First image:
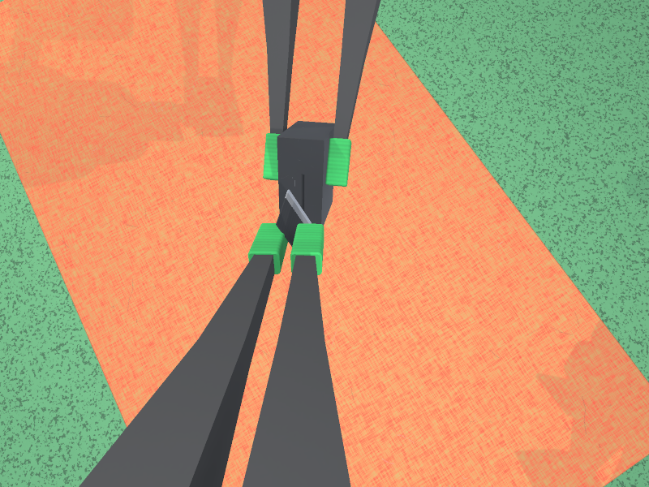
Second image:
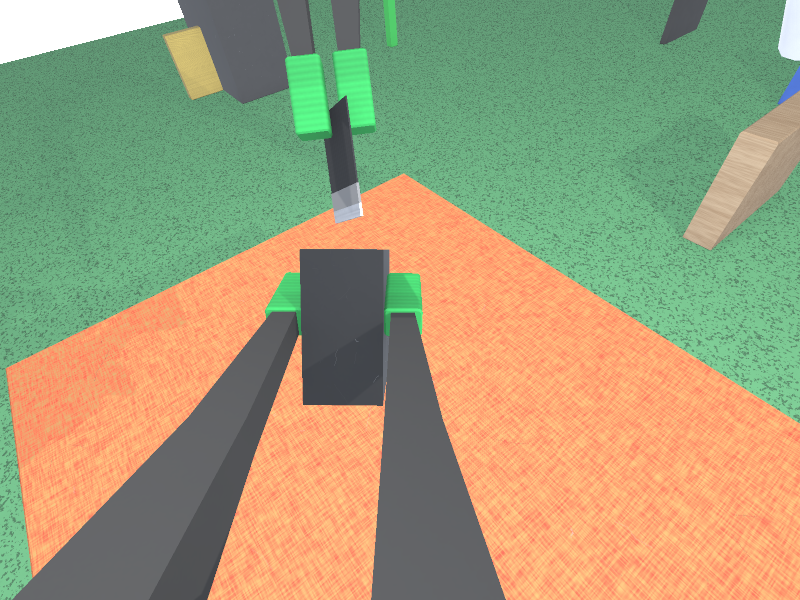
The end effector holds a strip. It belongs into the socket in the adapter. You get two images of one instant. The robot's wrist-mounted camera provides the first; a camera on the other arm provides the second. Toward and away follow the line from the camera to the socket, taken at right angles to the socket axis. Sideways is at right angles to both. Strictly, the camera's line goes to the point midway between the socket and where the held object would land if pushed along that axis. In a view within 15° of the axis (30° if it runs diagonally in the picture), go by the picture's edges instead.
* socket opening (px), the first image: x=302, y=194
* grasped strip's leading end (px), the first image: x=299, y=207
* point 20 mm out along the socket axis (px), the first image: x=292, y=211
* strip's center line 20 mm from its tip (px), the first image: x=295, y=226
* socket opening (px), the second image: x=349, y=249
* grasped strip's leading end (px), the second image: x=348, y=219
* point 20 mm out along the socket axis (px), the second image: x=349, y=185
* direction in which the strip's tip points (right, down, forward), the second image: [0.12, 0.99, 0.12]
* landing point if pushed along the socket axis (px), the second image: x=348, y=249
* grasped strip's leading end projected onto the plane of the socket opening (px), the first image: x=304, y=199
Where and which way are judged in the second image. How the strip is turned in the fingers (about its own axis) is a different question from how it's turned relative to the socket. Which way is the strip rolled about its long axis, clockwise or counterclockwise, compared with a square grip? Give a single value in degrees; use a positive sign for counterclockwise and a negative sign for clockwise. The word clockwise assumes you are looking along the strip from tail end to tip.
31
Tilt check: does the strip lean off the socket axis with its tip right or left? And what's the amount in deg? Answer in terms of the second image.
right, 7°
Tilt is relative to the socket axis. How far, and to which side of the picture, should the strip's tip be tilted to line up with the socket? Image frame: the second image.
7° to the left
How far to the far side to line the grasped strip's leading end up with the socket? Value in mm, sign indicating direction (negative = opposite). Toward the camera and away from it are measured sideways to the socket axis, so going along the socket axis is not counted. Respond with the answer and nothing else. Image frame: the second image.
-2.5
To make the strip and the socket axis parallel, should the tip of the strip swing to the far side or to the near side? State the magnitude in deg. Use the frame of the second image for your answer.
far side, 1°
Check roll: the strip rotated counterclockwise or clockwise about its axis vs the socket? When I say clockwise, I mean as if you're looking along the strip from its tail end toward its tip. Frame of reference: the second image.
counterclockwise
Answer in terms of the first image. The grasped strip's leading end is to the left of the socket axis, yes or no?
no
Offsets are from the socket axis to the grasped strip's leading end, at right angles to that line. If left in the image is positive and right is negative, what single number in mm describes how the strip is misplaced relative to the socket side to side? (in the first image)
-1.8 mm
